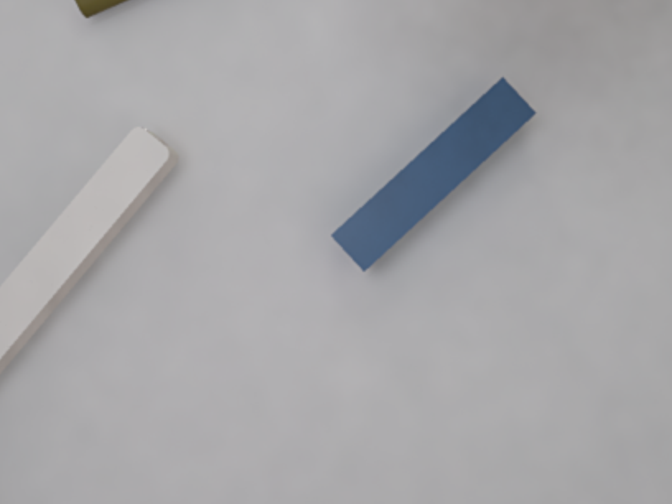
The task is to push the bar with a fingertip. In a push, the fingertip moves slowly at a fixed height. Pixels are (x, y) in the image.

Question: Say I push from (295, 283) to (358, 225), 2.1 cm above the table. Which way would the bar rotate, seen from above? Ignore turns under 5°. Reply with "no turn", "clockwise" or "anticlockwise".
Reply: no turn
